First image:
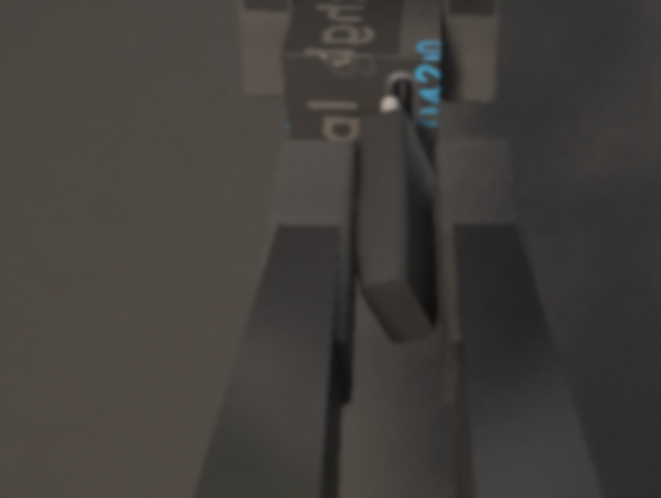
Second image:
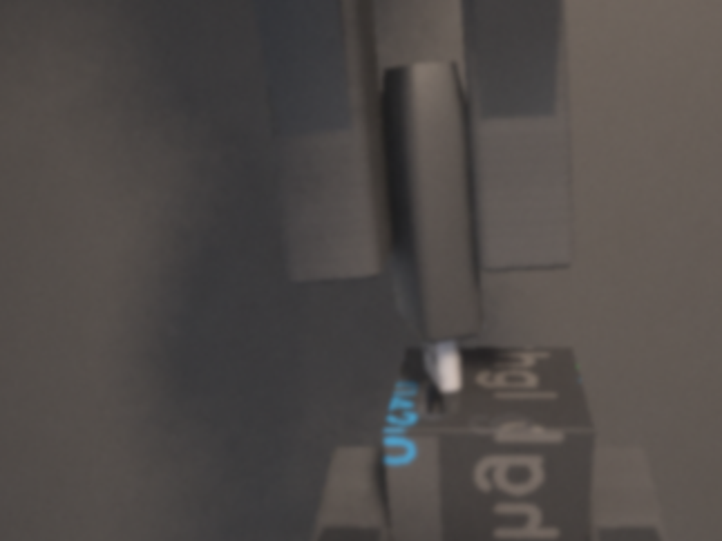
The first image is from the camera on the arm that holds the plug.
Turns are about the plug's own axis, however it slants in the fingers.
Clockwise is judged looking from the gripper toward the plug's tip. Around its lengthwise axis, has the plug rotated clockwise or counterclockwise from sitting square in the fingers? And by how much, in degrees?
counterclockwise, 20°
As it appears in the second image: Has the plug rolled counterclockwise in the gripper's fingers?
yes
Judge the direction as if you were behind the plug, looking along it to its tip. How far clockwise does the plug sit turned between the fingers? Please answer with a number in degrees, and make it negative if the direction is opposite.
-20
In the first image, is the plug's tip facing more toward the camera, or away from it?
away
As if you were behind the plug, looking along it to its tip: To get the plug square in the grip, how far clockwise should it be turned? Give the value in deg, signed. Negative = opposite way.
+20
